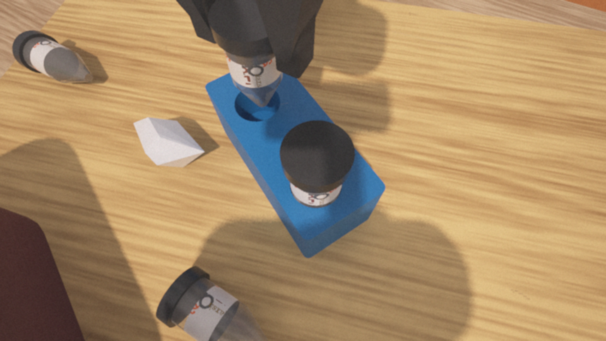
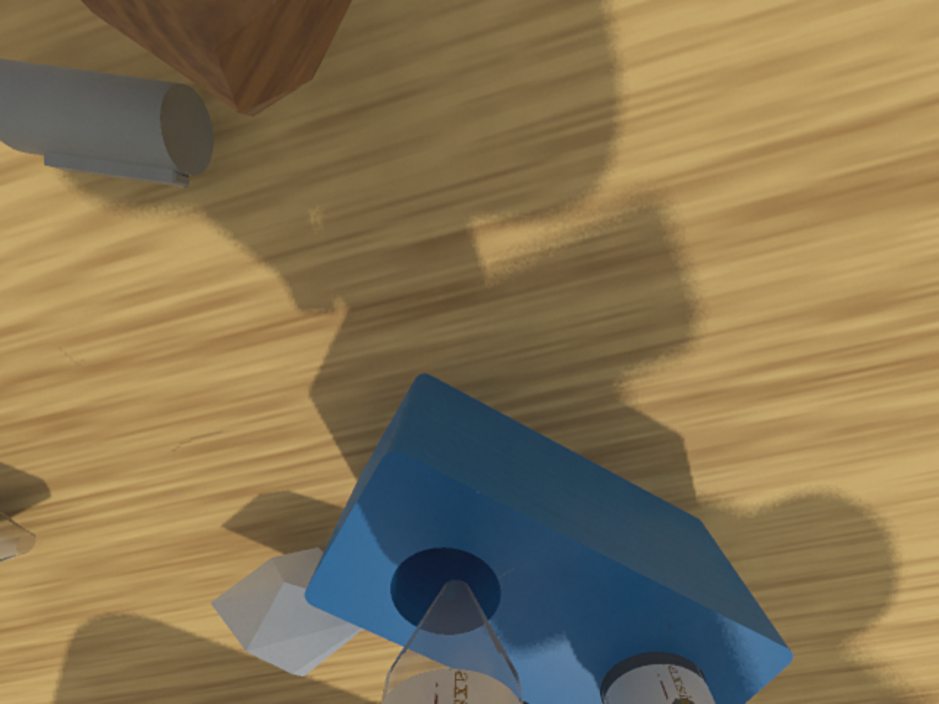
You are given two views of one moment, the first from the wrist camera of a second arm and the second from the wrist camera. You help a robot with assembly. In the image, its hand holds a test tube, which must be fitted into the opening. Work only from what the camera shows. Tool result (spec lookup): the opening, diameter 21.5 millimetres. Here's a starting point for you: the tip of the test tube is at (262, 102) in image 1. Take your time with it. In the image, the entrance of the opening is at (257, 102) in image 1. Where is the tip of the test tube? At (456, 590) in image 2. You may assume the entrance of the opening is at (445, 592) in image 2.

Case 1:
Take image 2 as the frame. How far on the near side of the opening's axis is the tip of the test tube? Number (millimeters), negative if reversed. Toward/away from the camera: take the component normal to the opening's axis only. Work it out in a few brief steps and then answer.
Image 2: leading end at (456, 590), opening at (445, 592)
Image 1: leading end at (262, 102), opening at (257, 102)
Let g be the gap along the axis, d the offset away from image 2's camera, and s the offset to the right in image 2
s ≈ 2.1 mm
In image 2 it looks -0.6 mm out along the axis: 0.72 g + 0.69 d - 0.01 s = -0.6
In image 1 it looks -0.4 mm out along the axis: 0.63 g - 0.53 d - 0.57 s = -0.4
Solving: g = 0.3 mm, d = -1.1 mm
=> 1.1
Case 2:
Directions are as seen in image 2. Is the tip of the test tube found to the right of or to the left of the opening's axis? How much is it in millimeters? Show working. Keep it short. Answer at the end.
Leading end at (456, 590), opening at (445, 592)
Gap along the axis ≈ 0.2 mm
Pushed straight in, it lands at (456, 589)
Its miss has a component of 10.6 px right
Scale that way ≈ 5.19 px/mm
Offset = 10.6 / 5.19 = 2.0 mm
=> 2.0 mm right
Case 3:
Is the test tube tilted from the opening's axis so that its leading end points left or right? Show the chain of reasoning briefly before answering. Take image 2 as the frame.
Leading end at (456, 590)
10 mm back along its center line: (454, 638)
If it were straight, that would be at (452, 638)
The difference has a component of 2.0 px right
At about 5.86 px/mm, that's 2.0 / 5.86 = 0.3 mm
Its tail end leans asin(0.3 / 10) = 2° that way, so its leading end points left
=> Left
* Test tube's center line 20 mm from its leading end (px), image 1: (256, 72)
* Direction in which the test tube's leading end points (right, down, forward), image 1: [-0.01, 0.42, 0.91]
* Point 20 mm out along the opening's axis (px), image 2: (433, 701)
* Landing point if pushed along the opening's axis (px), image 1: (262, 102)
